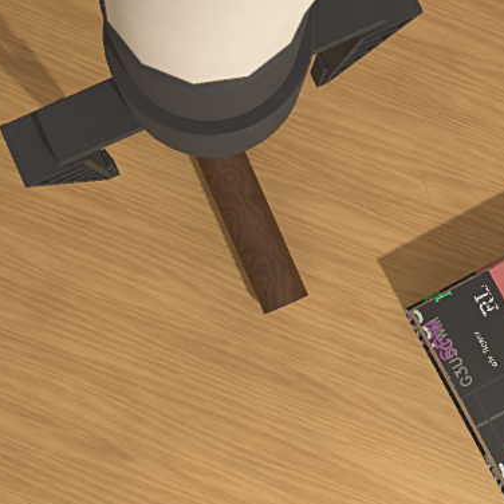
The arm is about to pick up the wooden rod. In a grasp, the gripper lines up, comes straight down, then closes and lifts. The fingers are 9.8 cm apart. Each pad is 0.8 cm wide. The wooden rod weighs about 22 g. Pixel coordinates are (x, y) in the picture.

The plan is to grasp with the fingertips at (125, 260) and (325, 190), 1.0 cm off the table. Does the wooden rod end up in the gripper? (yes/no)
yes
